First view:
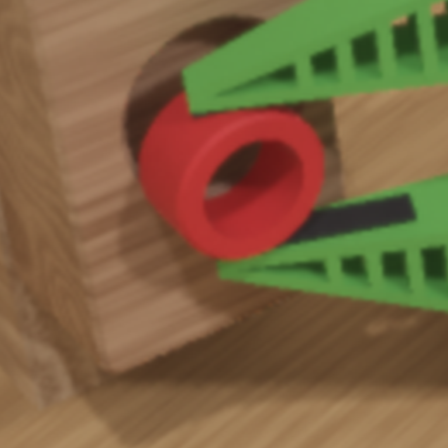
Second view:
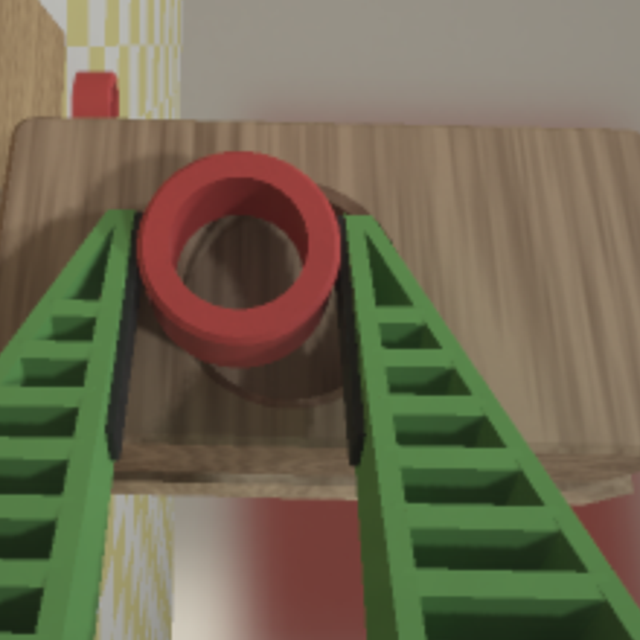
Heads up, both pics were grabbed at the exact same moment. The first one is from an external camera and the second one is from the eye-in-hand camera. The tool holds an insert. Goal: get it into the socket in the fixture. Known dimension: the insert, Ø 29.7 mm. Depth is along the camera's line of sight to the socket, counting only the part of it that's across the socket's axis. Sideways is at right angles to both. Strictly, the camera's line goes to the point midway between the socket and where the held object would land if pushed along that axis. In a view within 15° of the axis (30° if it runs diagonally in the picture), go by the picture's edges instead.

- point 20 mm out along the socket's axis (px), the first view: (268, 158)
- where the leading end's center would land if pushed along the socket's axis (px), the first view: (212, 148)
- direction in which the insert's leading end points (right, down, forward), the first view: [-0.58, -0.44, 0.68]
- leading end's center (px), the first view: (213, 149)
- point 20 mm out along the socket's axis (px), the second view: (296, 245)
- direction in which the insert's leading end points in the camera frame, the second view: [0.01, 0.46, 0.89]
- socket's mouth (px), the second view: (288, 287)
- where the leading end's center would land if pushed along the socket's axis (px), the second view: (239, 274)
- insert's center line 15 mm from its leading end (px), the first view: (252, 187)

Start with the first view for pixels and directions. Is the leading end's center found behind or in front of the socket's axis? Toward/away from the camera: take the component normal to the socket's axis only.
behind

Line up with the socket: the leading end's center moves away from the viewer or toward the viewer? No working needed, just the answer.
toward
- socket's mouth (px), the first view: (215, 109)
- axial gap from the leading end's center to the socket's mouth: 0.0003 m
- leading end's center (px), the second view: (239, 274)
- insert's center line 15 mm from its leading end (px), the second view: (238, 242)

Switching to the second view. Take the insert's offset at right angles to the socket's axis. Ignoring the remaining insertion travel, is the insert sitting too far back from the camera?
Yes.
